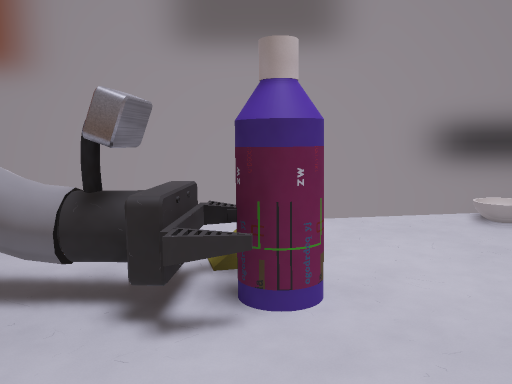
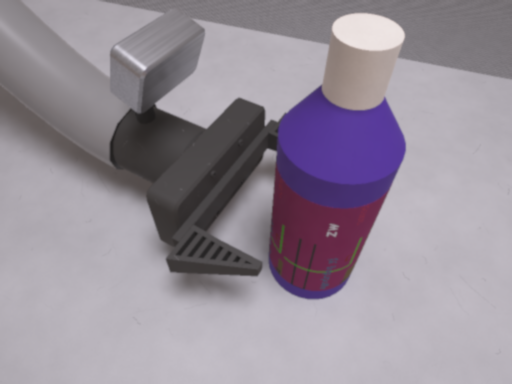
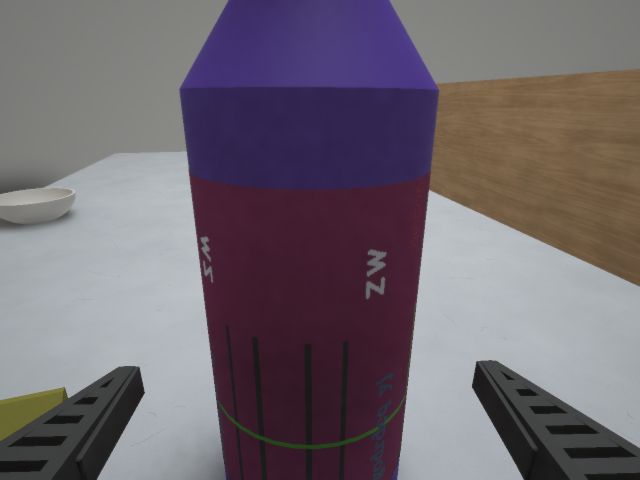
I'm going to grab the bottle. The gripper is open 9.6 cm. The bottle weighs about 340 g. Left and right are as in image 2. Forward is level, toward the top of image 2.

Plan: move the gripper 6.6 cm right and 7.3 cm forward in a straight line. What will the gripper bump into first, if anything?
The bottle
